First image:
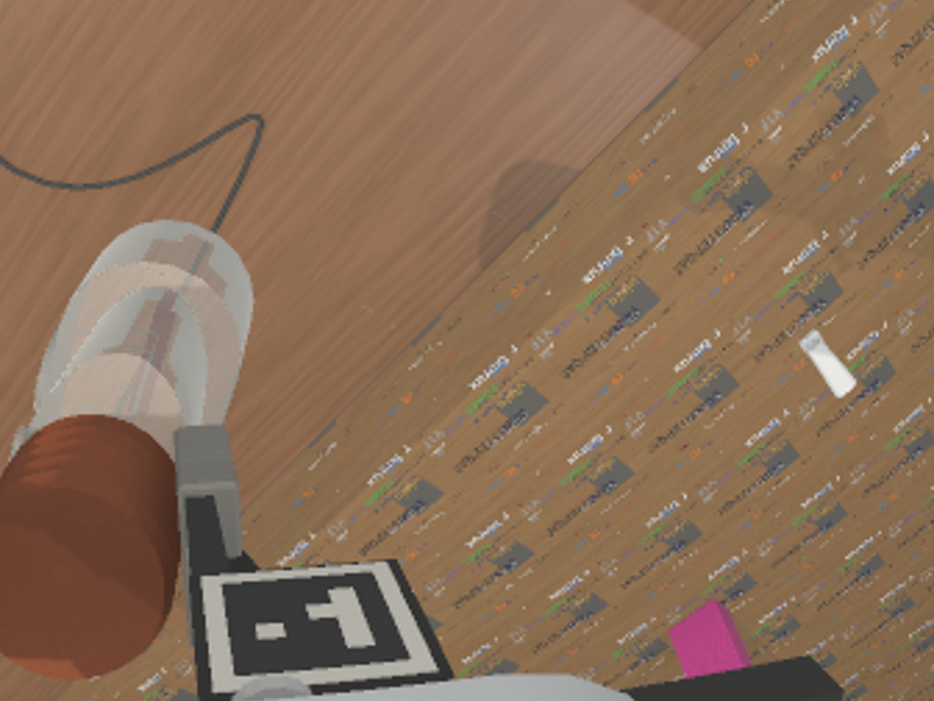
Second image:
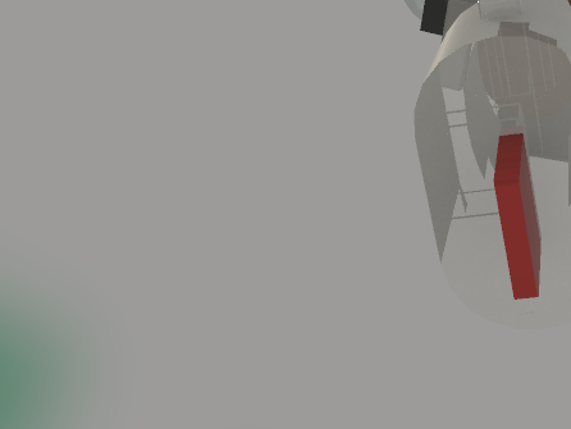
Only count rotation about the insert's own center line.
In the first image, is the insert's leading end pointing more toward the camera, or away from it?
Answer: Away
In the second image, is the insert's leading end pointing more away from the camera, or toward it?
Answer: Toward
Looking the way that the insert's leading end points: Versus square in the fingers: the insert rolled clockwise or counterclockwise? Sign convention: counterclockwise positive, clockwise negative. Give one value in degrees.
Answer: -19
